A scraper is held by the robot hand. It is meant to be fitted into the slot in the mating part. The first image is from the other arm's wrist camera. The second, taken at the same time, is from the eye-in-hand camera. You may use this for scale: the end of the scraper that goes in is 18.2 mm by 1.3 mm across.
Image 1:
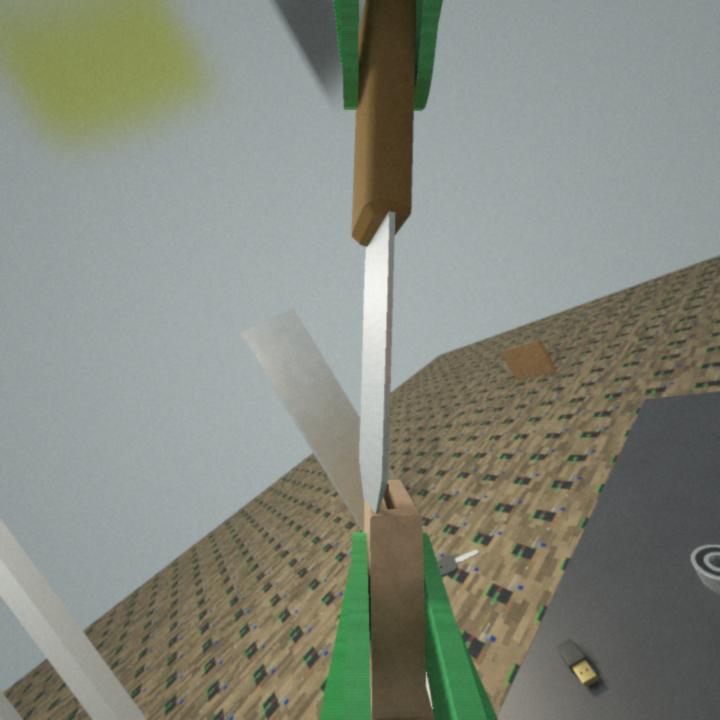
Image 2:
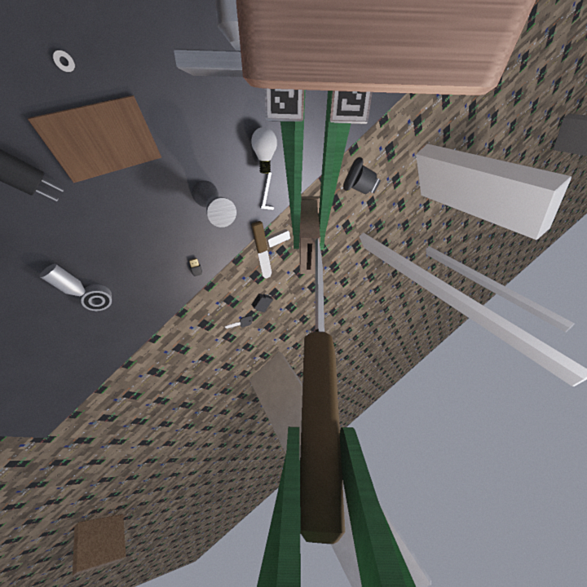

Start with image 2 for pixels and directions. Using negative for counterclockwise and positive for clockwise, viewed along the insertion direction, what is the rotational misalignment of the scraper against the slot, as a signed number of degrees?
-12°

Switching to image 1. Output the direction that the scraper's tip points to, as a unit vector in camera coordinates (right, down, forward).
[-0.03, 1.00, -0.07]

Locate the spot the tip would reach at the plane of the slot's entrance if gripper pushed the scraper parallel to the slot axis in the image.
[370, 508]

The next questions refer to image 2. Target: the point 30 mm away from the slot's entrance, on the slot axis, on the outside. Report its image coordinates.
[310, 297]

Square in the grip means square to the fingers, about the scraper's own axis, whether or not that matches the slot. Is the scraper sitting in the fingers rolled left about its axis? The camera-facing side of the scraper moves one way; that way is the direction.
yes

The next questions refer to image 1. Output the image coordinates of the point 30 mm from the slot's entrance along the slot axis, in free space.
[386, 372]

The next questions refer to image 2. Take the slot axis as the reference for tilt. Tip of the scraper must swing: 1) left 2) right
1

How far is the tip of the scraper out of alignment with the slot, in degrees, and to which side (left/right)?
2 degrees, right

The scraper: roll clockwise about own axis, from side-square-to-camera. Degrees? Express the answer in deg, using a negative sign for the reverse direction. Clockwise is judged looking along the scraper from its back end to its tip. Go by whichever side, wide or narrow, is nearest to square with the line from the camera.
-8

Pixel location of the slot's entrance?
[309, 257]

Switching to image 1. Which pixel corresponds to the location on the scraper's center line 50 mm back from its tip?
[377, 278]

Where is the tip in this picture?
[370, 505]

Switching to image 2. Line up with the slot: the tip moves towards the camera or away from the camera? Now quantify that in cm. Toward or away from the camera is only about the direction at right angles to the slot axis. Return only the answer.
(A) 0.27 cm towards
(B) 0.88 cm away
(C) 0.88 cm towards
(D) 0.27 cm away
B

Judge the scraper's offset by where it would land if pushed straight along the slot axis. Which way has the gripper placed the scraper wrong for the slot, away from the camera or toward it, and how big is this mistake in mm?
Toward the camera, 8.8 mm.

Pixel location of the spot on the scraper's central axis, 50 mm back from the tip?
[319, 320]

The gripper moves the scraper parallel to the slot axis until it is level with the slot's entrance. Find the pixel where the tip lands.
[318, 244]

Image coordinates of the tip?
[318, 245]

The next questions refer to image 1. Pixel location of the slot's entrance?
[388, 494]
